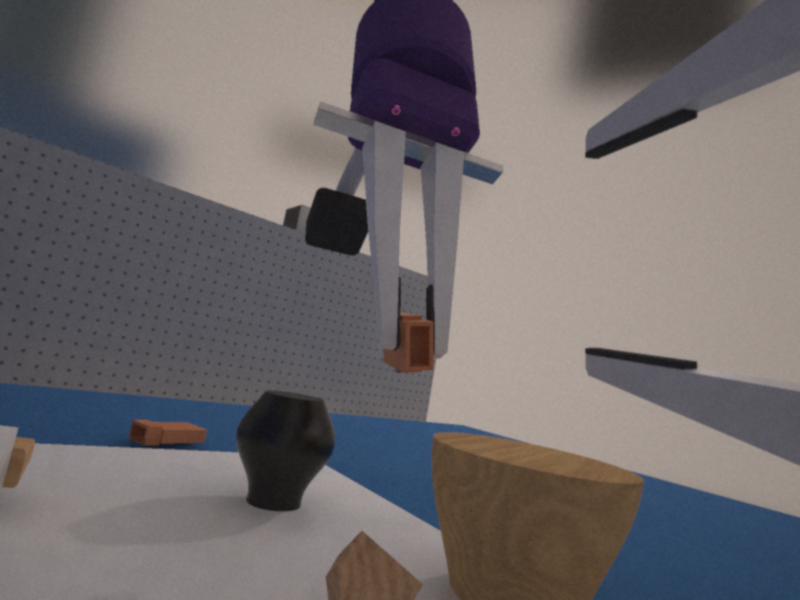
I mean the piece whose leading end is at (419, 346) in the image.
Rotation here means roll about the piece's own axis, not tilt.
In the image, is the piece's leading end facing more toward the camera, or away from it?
toward
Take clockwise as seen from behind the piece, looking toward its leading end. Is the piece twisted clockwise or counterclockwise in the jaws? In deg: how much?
clockwise, 12°
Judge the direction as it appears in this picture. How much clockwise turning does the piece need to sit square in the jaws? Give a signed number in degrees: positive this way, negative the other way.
12
